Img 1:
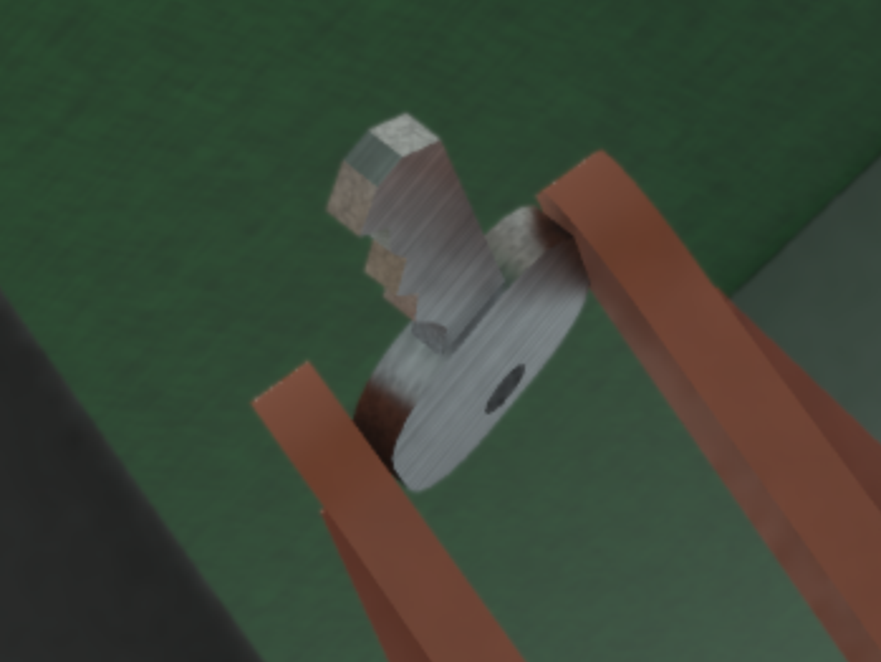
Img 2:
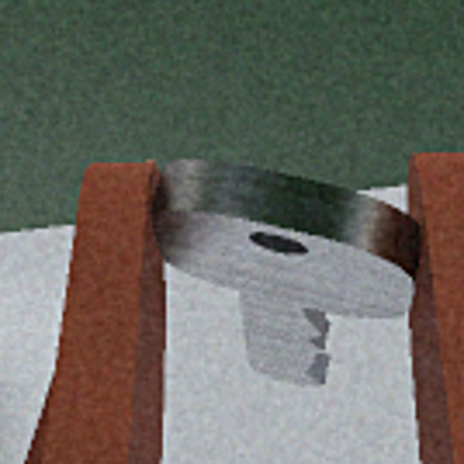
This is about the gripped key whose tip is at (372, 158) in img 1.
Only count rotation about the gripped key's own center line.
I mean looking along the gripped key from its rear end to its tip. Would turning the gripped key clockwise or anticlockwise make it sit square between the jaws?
Anticlockwise

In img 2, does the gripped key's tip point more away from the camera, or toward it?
Away

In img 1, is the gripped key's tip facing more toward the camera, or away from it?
Toward

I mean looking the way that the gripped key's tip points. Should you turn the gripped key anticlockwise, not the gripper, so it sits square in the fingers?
Yes
